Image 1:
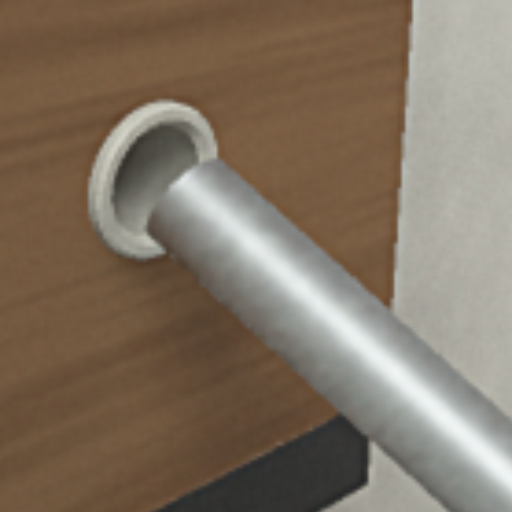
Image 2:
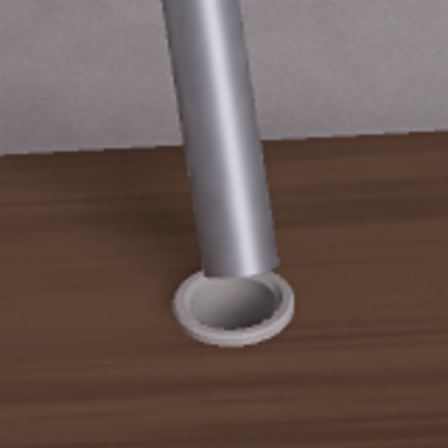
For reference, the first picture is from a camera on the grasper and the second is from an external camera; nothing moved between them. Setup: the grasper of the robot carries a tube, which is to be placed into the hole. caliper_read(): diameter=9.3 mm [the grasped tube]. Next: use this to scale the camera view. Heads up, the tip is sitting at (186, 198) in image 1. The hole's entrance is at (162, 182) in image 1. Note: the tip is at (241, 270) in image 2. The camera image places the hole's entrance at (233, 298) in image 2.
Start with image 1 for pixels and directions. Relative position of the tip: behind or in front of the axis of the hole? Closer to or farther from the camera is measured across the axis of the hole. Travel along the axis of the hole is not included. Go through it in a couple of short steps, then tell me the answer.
Image 1: tip at (186, 198), hole at (162, 182)
Image 2: tip at (241, 270), hole at (233, 298)
Let g be the gap along the axis, d the offset away from image 1's camera, and s the offset downward in image 1
s ≈ 0.7 mm
In image 1 it looks 2.5 mm out along the axis: 0.73 g + 0.68 d = 2.5
In image 2 it looks 1.2 mm across the axis (right is positive): -0.9 d + 0.44 s = 1.2
Solving: g = 4.3 mm, d = -1.0 mm
Final answer: In front
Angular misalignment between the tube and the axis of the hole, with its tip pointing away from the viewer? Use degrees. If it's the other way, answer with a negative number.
-18
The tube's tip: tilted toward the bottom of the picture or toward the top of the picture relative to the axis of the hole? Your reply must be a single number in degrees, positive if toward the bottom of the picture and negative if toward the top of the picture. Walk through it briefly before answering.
Tip at (186, 198)
30 mm back along its center line: (422, 412)
If it were straight, that would be at (445, 284)
The difference has a component of 132.9 px toward the bottom of the picture
At about 11.91 px/mm, that's 132.9 / 11.91 = 11.2 mm
Its tail end leans asin(11.2 / 30) = 22° that way, so its tip points toward the top of the picture
Final answer: -22
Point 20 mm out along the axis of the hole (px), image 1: (325, 236)
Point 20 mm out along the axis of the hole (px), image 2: (226, 167)
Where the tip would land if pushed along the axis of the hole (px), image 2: (242, 297)
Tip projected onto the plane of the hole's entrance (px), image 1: (152, 187)
